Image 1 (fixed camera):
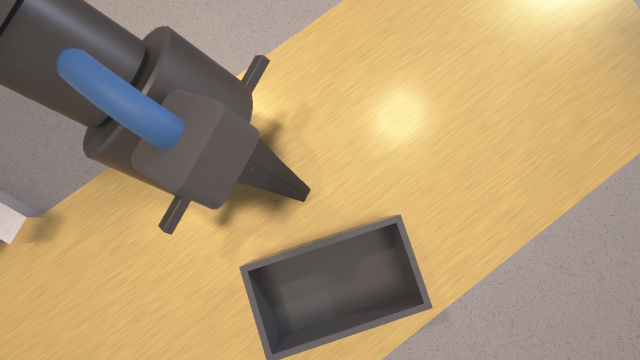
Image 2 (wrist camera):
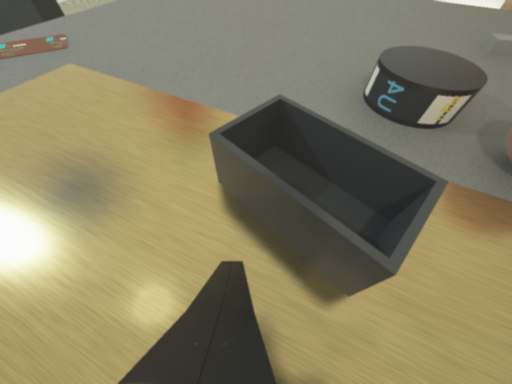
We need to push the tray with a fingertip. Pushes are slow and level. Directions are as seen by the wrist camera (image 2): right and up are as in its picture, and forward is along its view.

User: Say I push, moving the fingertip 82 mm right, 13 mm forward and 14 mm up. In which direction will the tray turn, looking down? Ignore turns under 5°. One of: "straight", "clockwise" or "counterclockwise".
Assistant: counterclockwise

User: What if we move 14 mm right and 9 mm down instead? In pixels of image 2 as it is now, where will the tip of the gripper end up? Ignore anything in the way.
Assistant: [259, 283]

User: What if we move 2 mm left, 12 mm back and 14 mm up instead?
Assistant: [224, 244]

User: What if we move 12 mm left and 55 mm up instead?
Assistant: [209, 156]
